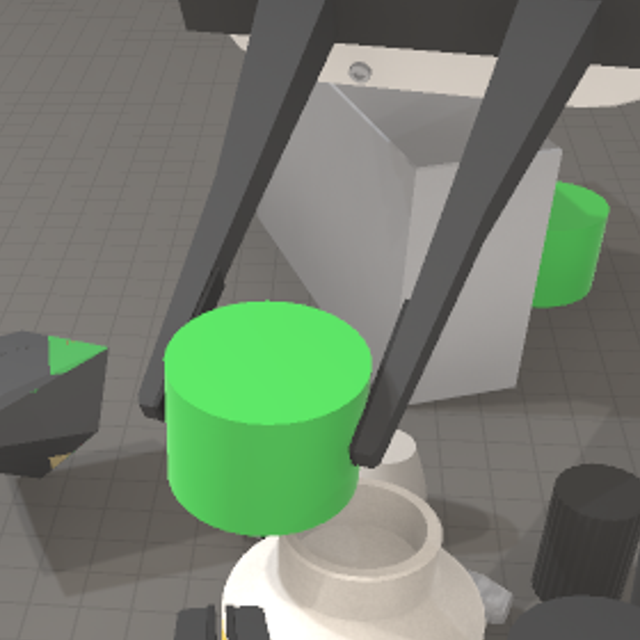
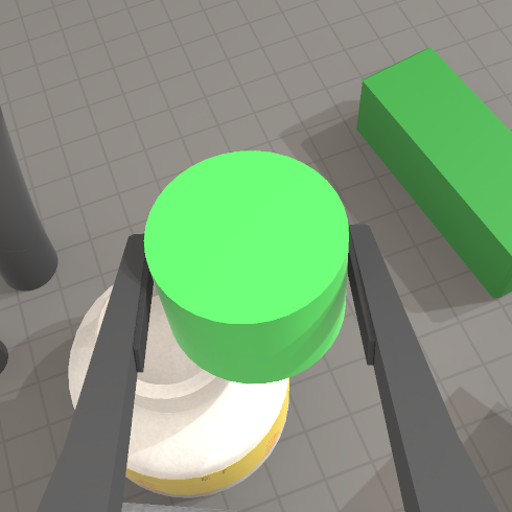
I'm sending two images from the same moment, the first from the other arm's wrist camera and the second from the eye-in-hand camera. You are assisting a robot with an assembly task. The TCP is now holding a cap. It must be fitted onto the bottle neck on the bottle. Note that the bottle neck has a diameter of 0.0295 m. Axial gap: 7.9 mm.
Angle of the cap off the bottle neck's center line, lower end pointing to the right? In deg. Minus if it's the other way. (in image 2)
+1

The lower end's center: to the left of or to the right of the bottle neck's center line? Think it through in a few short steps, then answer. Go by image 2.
Lower end at [255, 299], bottle neck at [165, 327]
Gap along the axis ≈ 7.9 mm
Pushed straight on, it lands at [256, 315]
Its miss has a component of 91.5 px to the right
Scale that way ≈ 4.89 px/mm
Offset = 91.5 / 4.89 = 18.7 mm
=> Right

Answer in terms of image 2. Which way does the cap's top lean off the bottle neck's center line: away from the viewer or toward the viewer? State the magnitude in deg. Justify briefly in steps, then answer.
If it were straight, the cap would be seen about 24° from end-on
It's seen about 28° from end-on
Its top leans 28 - 24 = 4° away from the viewer, so its lower end points toward the viewer
=> Away, 4°

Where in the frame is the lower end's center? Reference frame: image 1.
[262, 471]

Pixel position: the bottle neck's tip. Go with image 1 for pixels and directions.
[360, 524]

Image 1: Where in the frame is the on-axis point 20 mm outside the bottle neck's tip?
[369, 435]

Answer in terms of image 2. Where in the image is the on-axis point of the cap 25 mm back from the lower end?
[244, 231]

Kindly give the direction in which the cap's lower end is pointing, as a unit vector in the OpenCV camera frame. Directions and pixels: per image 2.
[0.14, 0.57, 0.81]

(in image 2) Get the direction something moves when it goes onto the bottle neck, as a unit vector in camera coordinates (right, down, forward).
[0.11, 0.52, 0.85]

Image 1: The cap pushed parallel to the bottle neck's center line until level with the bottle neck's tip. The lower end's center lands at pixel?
[261, 504]

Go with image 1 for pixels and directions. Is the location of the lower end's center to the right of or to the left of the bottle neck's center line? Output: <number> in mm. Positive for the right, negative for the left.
-18.3

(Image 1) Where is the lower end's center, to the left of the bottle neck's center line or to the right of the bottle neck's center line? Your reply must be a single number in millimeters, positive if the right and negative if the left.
-18.3
